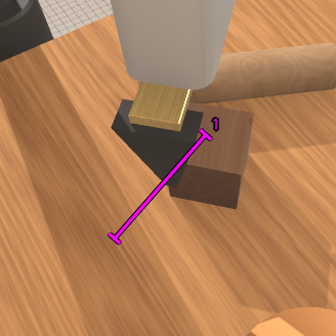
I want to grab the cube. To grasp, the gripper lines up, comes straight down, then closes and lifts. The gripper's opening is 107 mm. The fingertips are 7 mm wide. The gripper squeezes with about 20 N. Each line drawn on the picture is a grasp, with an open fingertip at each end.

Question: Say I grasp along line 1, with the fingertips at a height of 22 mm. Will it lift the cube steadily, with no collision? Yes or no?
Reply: No
